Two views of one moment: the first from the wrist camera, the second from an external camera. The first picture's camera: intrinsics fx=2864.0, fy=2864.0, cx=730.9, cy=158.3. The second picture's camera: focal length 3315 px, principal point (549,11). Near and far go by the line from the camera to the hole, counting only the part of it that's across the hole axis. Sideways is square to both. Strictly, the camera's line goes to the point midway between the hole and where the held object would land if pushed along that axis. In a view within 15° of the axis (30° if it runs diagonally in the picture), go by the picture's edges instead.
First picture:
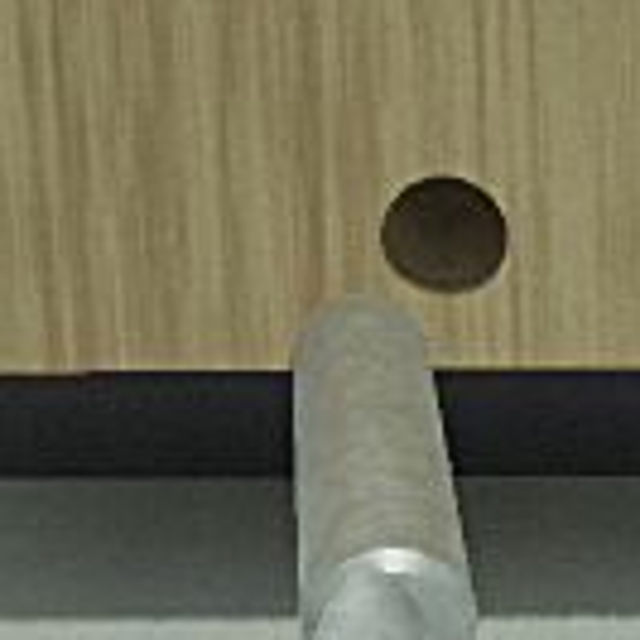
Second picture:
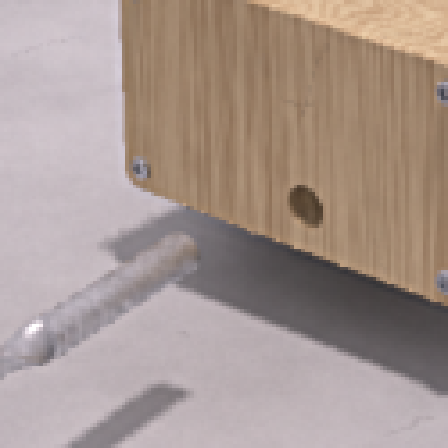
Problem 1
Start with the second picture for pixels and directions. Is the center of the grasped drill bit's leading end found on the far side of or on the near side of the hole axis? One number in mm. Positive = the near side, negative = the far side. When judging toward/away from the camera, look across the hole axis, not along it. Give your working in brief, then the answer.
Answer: The second picture: leading end at (184,250), hole at (305,207)
The first picture: leading end at (359,354), hole at (444,237)
Let g be the gap along the axis, d the offset away from the second picture's camera, and s the offset downward in the second picture
s ≈ -2.5 mm
In the second picture it looks 23.8 mm out along the axis: 0.75 g + 0.67 d = 23.8
In the first picture it looks -2.4 mm across the axis (right is positive): -0.56 d + 0.83 s = -2.4
Solving: g = 31.2 mm, d = 0.6 mm
=> -0.6
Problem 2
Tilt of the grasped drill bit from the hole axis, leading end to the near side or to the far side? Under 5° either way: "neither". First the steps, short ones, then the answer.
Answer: If it were straight, the grasped drill bit would be seen about 50° from end-on
It's seen about 43° from end-on
Its tail end leans 50 - 43 = 7° to the near side, so its leading end points to the far side
=> far side
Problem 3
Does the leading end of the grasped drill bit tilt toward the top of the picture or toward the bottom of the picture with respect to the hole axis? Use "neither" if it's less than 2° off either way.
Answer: up
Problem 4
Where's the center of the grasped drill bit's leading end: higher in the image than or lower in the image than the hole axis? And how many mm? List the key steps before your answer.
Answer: Leading end at (184,250), hole at (305,207)
Gap along the axis ≈ 31.5 mm
Pushed straight in, it lands at (298,196)
Its miss has a component of 13.0 px toward the top of the picture
Scale that way ≈ 5.13 px/mm
Offset = 13.0 / 5.13 = 2.5 mm
=> 2.5 mm higher
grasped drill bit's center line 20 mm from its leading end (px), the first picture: (372,467)
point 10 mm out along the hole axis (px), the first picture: (429,278)
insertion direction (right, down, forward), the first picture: [0.00, -0.25, 0.97]
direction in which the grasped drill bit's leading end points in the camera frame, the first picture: [-0.16, -0.24, 0.96]
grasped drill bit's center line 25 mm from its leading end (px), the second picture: (104,301)
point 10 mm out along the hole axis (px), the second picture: (270,224)
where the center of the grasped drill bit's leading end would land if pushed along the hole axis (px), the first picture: (416,213)
